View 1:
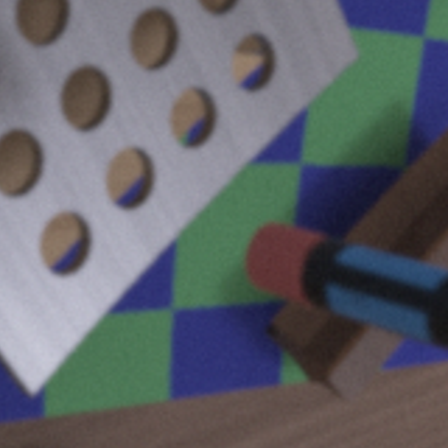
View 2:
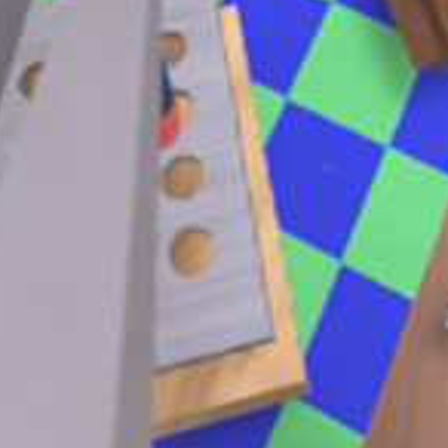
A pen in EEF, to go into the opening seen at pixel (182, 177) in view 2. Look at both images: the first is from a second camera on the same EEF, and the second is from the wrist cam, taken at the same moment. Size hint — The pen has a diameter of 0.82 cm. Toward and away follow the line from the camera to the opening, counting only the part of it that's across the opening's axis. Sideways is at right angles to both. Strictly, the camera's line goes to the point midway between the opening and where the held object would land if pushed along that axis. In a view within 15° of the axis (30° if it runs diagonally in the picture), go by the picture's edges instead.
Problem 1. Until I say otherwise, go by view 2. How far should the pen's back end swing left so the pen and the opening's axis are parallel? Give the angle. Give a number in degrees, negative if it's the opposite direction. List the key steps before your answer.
Leading end at [157, 129]
10 mm back along its center line: [149, 103]
If it were straight, that would be at [145, 105]
The difference has a component of 4.4 px right
At about 6.64 px/mm, that's 4.4 / 6.64 = 0.7 mm
Its back end leans asin(0.7 / 10) = 4° that way, so its leading end points left
=> 4

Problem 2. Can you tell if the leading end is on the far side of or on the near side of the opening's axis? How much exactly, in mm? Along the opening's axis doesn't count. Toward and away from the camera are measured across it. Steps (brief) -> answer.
View 2: leading end at [157, 129], opening at [182, 177]
View 1: leading end at [264, 254], opening at [130, 178]
Let g be the gap along the axis, d the offset away from view 2's camera, and s the offset to the right in view 2
s ≈ -0.2 mm
In view 2 it looks 8.6 mm out along the axis: 0.36 g + 0.93 d = 8.6
In view 1 it looks 18.4 mm out along the axis: 0.54 g + 0.3 d + 0.79 s = 18.4
Solving: g = 37.2 mm, d = -5.2 mm
=> Near side, 5.2 mm
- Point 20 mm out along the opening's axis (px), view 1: [206, 197]
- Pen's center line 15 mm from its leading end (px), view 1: [348, 280]
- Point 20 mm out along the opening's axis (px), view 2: [164, 140]
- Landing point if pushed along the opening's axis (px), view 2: [193, 201]
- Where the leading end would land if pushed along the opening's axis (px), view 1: [112, 210]
